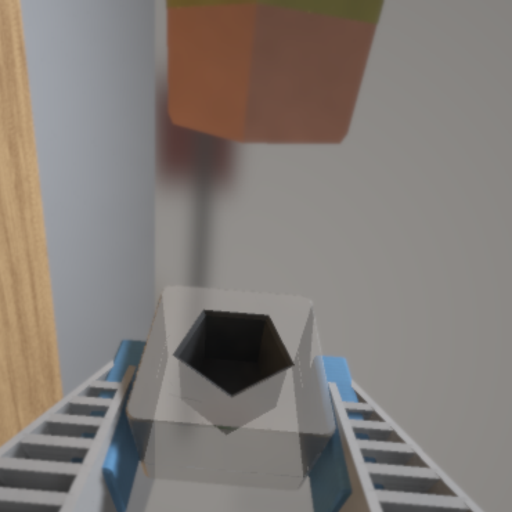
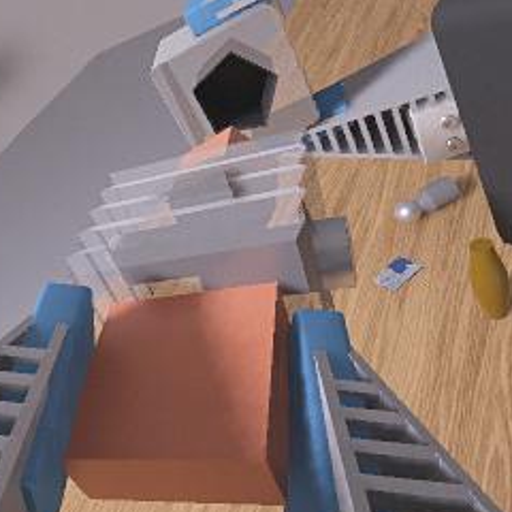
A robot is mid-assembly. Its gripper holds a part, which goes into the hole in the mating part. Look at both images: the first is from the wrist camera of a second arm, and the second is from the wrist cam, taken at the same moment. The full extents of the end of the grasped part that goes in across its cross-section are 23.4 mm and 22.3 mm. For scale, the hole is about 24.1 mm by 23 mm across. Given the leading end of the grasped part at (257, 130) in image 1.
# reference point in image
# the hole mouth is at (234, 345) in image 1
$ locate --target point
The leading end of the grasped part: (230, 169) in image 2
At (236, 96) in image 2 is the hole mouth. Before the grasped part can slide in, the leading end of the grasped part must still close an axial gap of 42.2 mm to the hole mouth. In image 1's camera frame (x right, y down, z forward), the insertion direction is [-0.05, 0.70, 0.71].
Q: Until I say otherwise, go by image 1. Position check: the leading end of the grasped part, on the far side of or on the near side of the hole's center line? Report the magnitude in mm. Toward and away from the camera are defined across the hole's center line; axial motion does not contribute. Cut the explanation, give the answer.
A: far side, 2.3 mm
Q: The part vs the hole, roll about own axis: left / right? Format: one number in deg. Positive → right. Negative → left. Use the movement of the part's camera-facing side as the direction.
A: -9.4
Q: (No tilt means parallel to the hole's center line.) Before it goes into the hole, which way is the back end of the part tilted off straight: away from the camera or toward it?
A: The back end is tilted 6.9° away from the camera.
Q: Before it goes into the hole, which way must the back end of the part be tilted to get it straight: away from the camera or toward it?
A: The back end must be tilted 6.9° toward the camera.
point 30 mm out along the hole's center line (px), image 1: (248, 219)
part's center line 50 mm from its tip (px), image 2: (199, 318)
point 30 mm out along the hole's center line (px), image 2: (238, 142)
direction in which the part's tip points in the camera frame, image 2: [0.19, -0.68, 0.71]
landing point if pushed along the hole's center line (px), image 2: (229, 100)
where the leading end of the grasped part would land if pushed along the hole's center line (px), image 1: (234, 338)
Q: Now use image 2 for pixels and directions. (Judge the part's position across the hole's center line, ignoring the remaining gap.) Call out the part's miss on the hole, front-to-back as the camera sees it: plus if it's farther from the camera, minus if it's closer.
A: +1.0 mm
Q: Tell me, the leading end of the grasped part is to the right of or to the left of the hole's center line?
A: left
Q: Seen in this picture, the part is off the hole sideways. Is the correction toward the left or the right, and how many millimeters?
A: Toward the right, 2.1 mm
